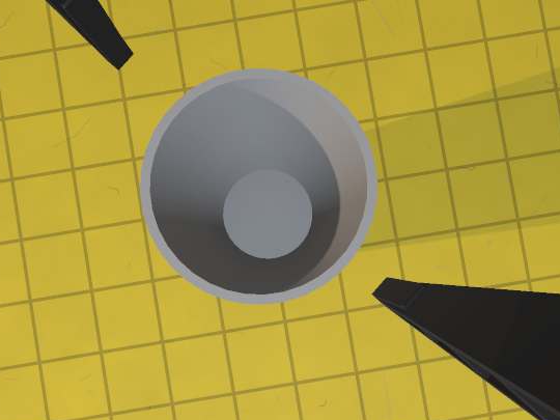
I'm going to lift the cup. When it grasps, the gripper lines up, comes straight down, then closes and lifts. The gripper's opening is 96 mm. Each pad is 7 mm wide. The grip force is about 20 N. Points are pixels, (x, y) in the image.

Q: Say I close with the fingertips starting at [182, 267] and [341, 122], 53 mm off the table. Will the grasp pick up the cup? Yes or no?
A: Yes
